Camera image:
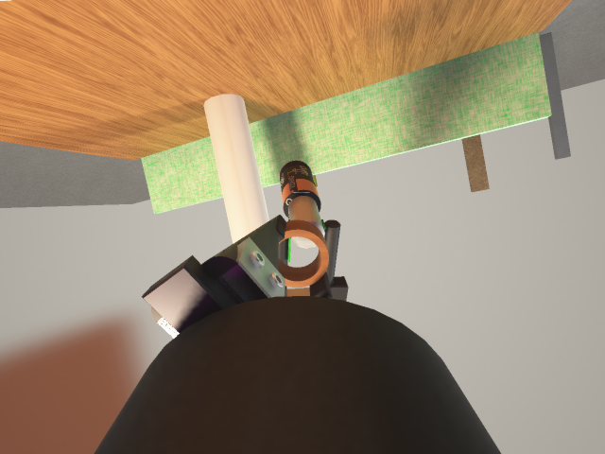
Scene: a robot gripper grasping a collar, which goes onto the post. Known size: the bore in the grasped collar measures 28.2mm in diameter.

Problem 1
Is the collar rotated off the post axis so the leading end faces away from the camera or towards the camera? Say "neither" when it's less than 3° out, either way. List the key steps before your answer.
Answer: Leading end at (297, 247)
10 mm back along its center line: (297, 253)
If it were straight, that would be at (298, 257)
The difference has a component of 3.7 px towards the camera
At about 1.27 px/mm, that's 3.7 / 1.27 = 2.9 mm
Its back end leans asin(2.9 / 10) = 17° that way, so its leading end points away from the camera
Final answer: Away
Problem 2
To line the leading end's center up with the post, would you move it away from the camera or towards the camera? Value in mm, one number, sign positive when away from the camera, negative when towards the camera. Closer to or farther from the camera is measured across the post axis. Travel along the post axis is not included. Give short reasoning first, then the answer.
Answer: Leading end at (297, 247), post at (308, 236)
Gap along the axis ≈ 16.4 mm
Pushed straight on, it lands at (295, 232)
Its miss has a component of 6.6 px towards the camera
Scale that way ≈ 1.18 px/mm
Offset = 6.6 / 1.18 = 5.6 mm
Final answer: +5.6
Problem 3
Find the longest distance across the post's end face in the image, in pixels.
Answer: 28 px
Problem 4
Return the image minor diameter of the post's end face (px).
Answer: 22 px
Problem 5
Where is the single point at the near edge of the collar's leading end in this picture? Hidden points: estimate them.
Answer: (292, 220)
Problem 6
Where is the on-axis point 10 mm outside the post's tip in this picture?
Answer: (310, 245)
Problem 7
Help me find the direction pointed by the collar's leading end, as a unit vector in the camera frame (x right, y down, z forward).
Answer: [0.00, -0.32, 0.95]
